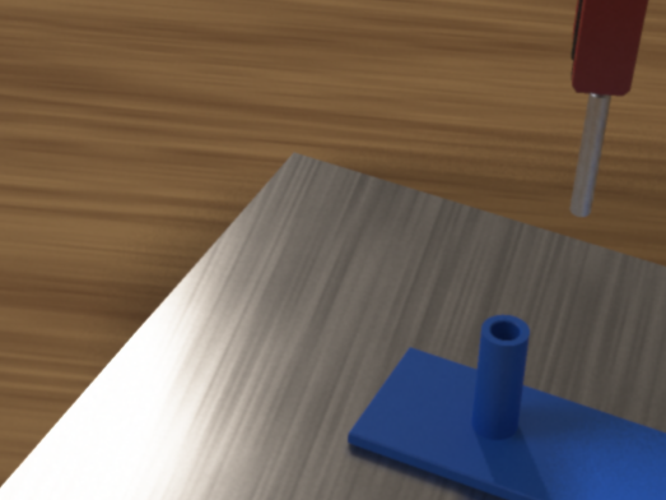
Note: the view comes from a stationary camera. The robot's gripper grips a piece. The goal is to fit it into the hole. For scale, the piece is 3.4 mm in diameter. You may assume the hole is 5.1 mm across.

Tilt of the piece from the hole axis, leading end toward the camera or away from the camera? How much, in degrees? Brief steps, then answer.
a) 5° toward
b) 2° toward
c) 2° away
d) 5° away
Leading end at (580,211)
20 mm back along its center line: (596,114)
If it were straight, that would be at (594,108)
The difference has a component of 5.8 px toward the camera
At about 3.62 px/mm, that's 5.8 / 3.62 = 1.6 mm
Its back end leans asin(1.6 / 20) = 5° that way, so its leading end points away from the camera
Answer: d
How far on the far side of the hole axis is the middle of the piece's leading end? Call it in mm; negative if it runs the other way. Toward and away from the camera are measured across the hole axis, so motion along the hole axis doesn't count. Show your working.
Leading end at (580,211), hole at (505,330)
Gap along the axis ≈ 24.9 mm
Pushed straight in, it lands at (563,328)
Its miss has a component of 8.3 px away from the camera
Scale that way ≈ 3.77 px/mm
Offset = 8.3 / 3.77 = 2.2 mm
Answer: +2.2
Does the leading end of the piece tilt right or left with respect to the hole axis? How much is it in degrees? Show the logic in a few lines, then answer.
Leading end at (580,211)
20 mm back along its center line: (596,114)
If it were straight, that would be at (594,108)
The difference has a component of 2.9 px right
At about 6.51 px/mm, that's 2.9 / 6.51 = 0.4 mm
Its back end leans asin(0.4 / 20) = 1° that way, so its leading end points left
Answer: left, 1°
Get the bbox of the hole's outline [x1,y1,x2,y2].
[490, 320, 520, 339]
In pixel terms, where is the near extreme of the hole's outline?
(504,339)
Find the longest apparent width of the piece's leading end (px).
21 px
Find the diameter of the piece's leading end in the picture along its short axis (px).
14 px
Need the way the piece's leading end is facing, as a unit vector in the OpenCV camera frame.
[-0.02, 0.69, 0.73]
